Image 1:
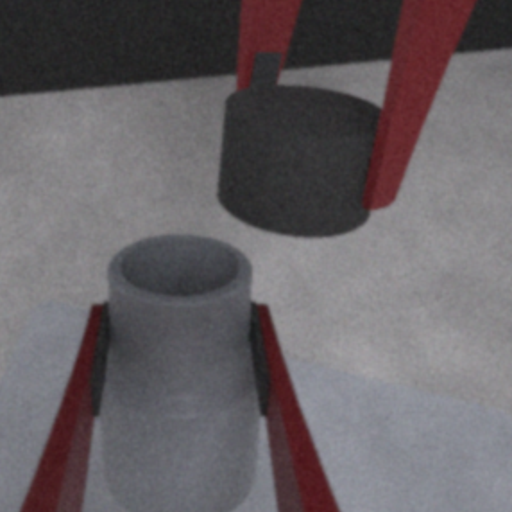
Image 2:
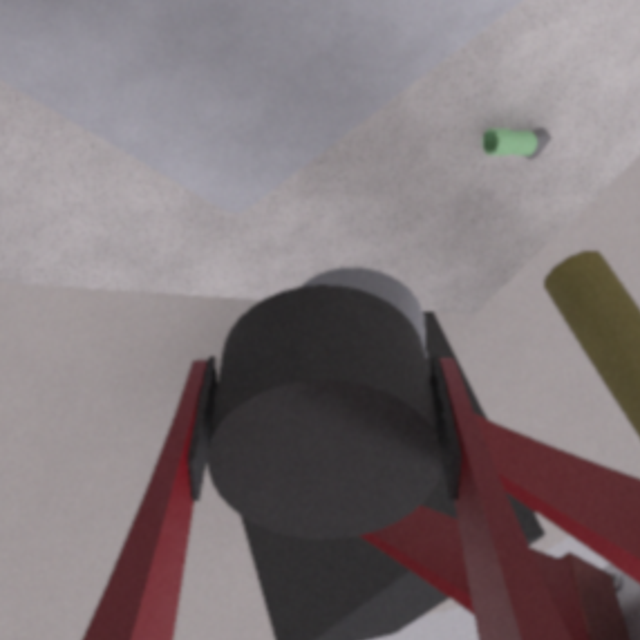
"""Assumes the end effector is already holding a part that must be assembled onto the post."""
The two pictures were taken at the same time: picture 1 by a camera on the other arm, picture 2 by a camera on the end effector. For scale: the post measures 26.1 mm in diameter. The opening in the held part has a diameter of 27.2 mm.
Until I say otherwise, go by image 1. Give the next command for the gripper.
Tilt the part's back end 3° left and 3° to the far side, pivoting on its leading end. Shift the part 21.2 mm left and 25.6 mm to the near side. Then guide it straight on.

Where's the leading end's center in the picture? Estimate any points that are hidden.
(292, 200)

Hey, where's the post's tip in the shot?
(179, 264)

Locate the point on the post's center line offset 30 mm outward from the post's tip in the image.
(179, 100)

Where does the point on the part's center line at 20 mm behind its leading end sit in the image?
(306, 109)

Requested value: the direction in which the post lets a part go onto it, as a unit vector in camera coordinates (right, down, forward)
[0.00, 0.91, 0.41]

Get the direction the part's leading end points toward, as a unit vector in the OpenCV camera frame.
[-0.05, 0.89, 0.46]

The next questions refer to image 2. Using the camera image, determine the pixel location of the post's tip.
(344, 488)

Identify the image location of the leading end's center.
(323, 364)

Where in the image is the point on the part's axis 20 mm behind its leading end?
(324, 464)

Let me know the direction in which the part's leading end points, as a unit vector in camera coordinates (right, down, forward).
[0.00, -0.55, 0.84]

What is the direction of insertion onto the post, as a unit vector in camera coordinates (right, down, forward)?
[0.08, -0.55, 0.83]

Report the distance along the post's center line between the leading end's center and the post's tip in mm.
2.7 mm

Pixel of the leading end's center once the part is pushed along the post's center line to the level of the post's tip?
(324, 352)

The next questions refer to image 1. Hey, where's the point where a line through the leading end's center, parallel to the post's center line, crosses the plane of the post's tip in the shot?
(291, 212)
